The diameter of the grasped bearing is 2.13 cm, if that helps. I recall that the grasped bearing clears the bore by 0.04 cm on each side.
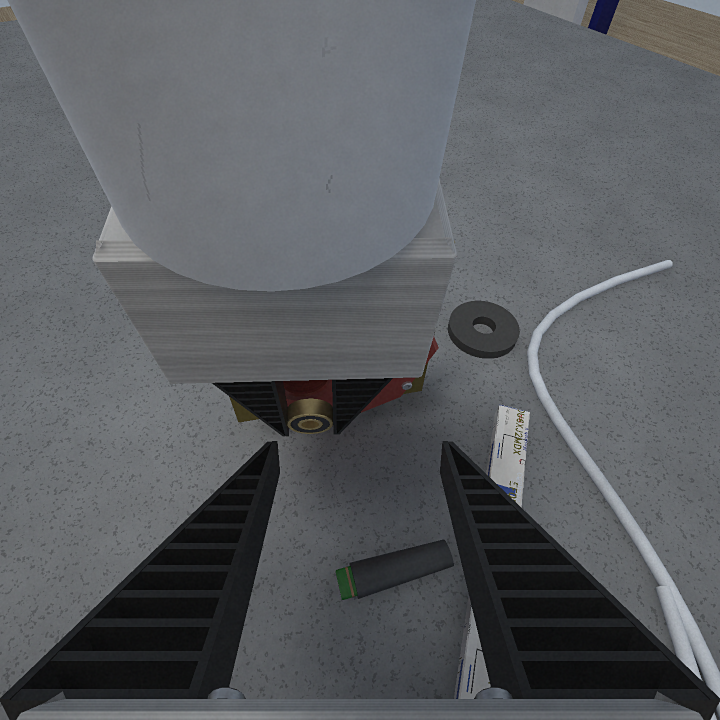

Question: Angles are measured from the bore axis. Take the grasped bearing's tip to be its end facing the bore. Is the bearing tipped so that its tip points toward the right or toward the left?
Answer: Its tip points toward the right.
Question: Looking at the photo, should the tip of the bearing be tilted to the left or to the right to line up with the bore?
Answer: To the left.
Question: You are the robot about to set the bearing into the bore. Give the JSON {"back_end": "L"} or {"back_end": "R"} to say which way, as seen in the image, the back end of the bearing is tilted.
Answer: {"back_end": "L"}
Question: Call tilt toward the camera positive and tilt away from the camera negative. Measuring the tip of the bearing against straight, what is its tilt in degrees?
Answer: +5.2°
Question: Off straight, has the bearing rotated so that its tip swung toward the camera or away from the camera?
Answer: Toward the camera
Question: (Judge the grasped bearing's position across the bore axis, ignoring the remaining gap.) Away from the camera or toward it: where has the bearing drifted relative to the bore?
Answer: Away from it
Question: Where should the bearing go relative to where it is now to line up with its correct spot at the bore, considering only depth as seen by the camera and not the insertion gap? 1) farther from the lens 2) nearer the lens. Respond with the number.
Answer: 2
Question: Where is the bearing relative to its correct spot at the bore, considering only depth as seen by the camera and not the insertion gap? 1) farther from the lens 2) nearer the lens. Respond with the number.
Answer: 1
